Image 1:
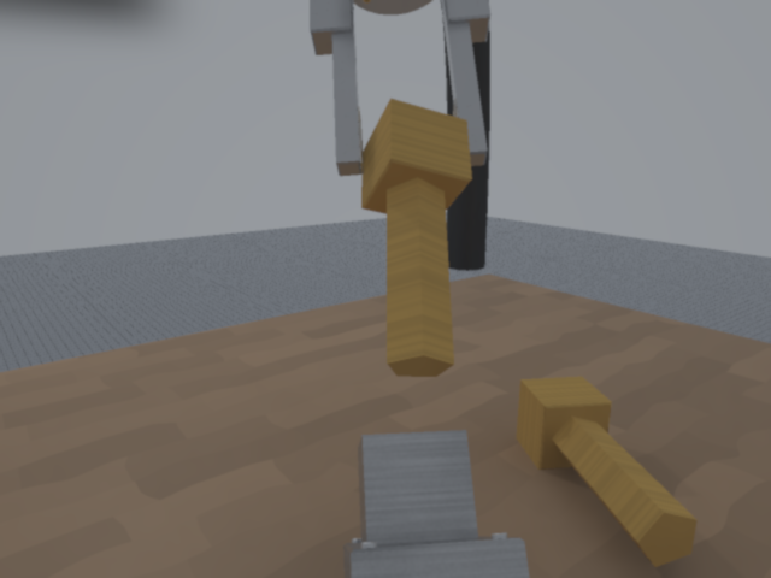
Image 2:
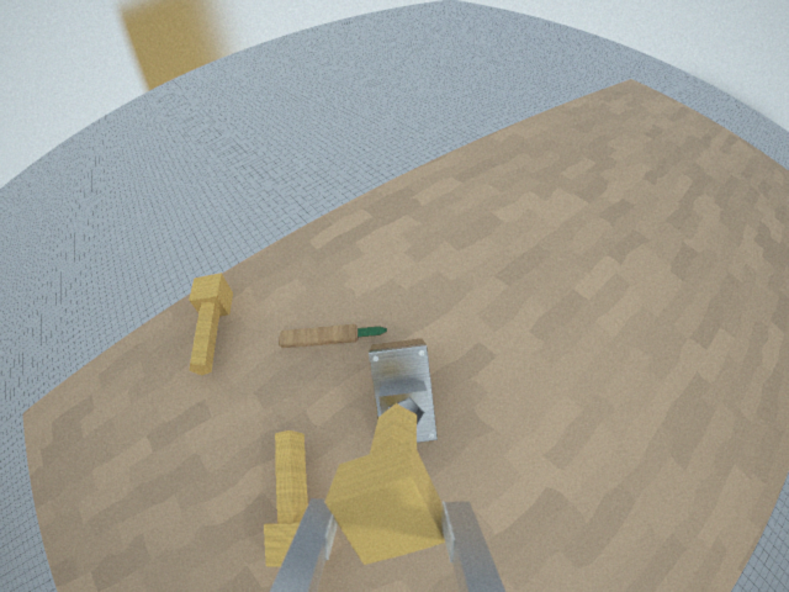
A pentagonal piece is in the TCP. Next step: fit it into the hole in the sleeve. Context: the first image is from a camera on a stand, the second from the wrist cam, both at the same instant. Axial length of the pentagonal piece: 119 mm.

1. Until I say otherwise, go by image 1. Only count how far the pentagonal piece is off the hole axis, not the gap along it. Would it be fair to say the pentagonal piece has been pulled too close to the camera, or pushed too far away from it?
pulled
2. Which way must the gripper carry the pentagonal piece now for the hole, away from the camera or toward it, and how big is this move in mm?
Away from the camera, 3.9 mm.
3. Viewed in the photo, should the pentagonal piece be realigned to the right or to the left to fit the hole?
Left
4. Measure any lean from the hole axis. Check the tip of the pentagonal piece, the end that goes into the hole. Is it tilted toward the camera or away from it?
Toward the camera
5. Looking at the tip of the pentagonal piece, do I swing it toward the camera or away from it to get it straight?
Away
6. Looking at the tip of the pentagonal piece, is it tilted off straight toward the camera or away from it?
Toward
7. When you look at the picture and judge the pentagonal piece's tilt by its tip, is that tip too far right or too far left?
The tip is too far left.
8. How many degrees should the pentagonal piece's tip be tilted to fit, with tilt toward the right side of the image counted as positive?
3°
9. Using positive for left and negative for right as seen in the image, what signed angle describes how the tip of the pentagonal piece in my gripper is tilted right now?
3°
